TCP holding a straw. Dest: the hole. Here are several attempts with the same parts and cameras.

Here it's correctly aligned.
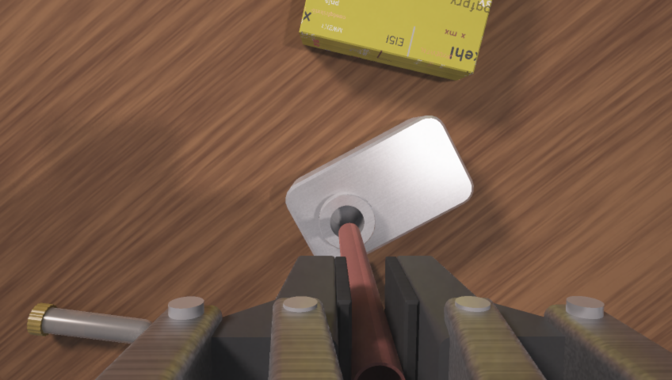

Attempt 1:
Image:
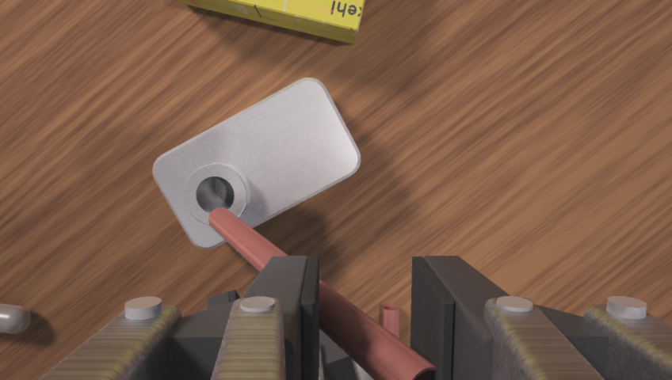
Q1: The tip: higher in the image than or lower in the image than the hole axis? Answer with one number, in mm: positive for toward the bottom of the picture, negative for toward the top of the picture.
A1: 6
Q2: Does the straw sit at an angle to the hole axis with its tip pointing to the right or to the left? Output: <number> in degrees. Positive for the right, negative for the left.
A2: -29
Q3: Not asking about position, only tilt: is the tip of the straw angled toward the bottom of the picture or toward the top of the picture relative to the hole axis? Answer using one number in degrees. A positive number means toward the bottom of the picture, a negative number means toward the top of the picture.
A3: -6
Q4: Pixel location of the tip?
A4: (219, 218)
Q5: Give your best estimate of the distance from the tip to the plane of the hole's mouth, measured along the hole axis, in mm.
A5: 15

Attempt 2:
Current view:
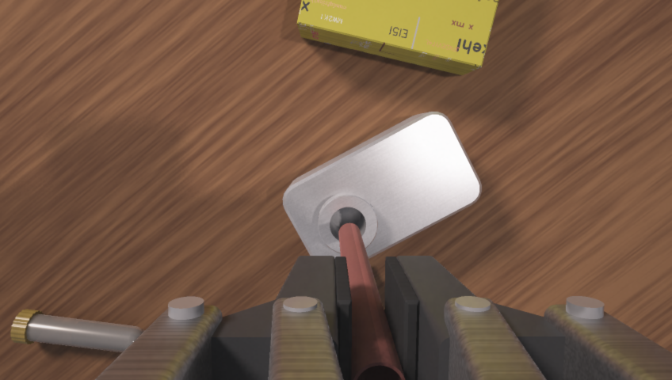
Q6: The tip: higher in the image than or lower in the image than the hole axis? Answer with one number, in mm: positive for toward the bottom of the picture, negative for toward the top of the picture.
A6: 1
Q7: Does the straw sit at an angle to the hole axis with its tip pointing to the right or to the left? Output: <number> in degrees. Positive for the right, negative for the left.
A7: 0
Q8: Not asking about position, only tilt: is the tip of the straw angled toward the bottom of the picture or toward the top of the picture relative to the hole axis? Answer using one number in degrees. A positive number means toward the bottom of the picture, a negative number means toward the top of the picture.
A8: 0
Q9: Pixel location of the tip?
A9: (349, 233)
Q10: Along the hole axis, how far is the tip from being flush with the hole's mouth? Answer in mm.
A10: Hard to tell from nearly end-on: about 5 to 25 mm. A side view would help.

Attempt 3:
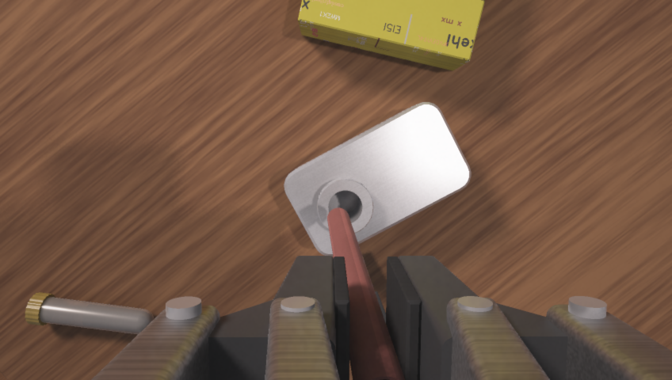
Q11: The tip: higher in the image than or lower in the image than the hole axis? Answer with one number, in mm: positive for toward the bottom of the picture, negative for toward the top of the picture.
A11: 1
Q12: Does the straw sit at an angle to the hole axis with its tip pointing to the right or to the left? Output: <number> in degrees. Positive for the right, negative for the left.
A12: -3
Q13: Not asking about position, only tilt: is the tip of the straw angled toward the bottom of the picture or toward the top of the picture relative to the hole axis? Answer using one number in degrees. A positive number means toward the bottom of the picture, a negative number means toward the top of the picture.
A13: -6
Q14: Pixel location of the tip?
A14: (338, 218)
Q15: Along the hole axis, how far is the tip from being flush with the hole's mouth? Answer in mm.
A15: Hard to tell from nearly end-on: about 19 to 40 mm. A side view would help.

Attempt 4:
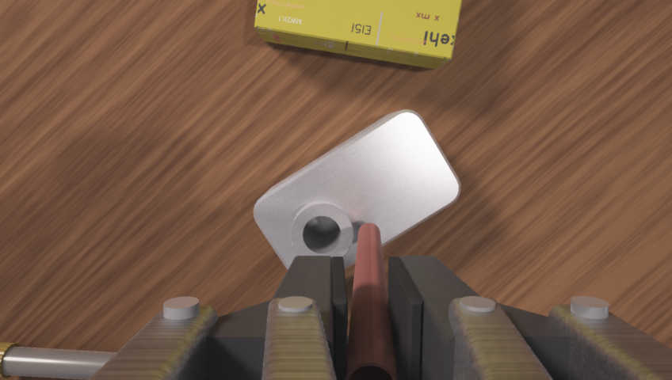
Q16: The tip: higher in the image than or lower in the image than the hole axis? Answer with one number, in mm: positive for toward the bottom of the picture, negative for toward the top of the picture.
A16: -1
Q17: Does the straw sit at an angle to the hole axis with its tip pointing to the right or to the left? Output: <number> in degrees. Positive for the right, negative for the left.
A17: 5
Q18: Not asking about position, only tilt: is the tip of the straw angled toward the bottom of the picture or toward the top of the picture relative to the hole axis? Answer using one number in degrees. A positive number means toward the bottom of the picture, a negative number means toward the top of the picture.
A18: 0
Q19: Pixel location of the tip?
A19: (369, 233)
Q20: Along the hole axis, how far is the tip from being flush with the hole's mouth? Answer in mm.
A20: Hard to tell from nearly end-on: about 0 to 16 mm. A side view would help.
